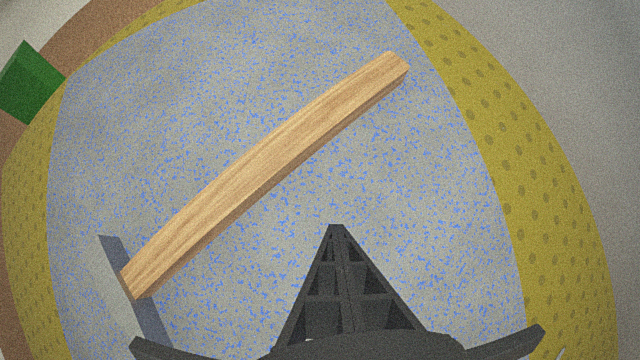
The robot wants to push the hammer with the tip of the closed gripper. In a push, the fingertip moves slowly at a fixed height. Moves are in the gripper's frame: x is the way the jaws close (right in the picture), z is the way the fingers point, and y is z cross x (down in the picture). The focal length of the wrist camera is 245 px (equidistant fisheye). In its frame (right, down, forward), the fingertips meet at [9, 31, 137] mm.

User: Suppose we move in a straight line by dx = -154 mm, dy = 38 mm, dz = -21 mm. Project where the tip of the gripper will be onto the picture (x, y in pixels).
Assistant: [118, 278]

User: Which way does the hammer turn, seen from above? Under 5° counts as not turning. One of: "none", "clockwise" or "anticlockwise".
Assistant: anticlockwise

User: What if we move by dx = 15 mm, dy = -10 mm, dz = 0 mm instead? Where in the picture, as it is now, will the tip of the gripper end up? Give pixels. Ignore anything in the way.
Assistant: [363, 218]

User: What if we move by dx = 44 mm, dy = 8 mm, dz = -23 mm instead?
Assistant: [420, 264]

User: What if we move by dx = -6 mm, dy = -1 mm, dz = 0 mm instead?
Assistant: [325, 233]
